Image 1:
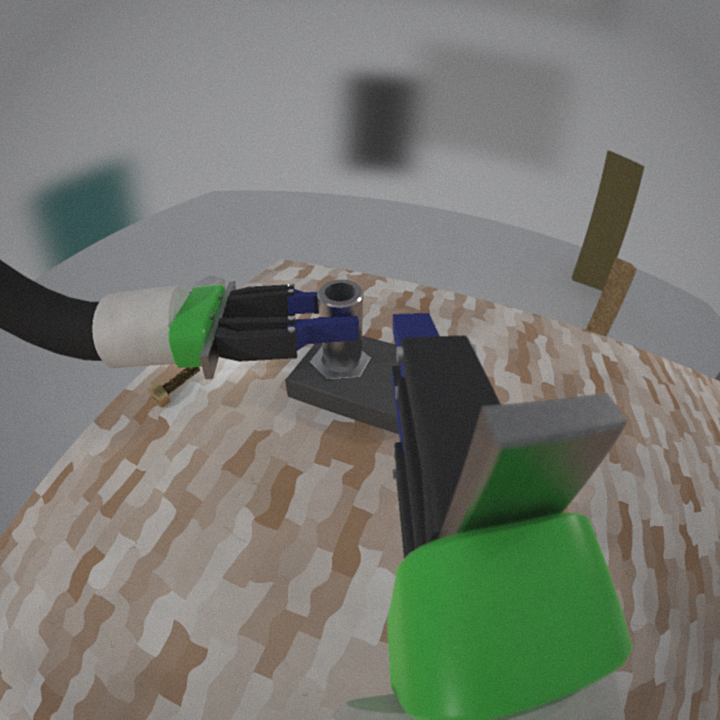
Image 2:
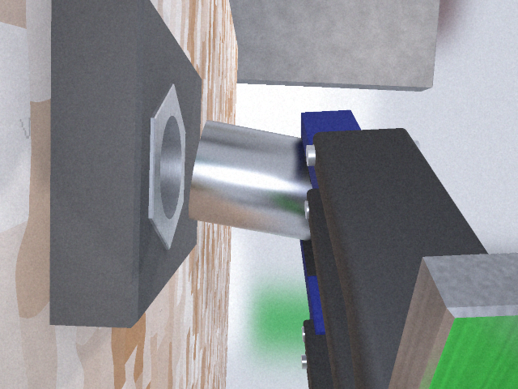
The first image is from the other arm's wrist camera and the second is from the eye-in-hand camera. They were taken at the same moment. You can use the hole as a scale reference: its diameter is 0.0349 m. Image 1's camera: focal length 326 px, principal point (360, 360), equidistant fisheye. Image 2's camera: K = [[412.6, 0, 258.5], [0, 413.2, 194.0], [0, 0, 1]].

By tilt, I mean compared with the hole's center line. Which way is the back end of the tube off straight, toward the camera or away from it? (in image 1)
Toward the camera, by 8°.
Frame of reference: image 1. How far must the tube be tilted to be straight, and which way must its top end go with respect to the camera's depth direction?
8 degrees, top end away from the camera
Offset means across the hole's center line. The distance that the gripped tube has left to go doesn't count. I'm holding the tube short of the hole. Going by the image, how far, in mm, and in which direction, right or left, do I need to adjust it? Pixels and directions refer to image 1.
1.7 mm, left
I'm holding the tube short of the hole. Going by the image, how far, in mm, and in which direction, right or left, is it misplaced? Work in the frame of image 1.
1.7 mm, right
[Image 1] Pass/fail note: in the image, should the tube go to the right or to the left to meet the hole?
To the left
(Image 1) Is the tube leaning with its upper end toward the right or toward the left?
Its upper end is leaning toward the left.
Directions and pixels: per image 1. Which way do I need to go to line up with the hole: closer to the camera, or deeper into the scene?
Deeper into the scene.
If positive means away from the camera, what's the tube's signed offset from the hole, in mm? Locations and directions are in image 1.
-1.0 mm
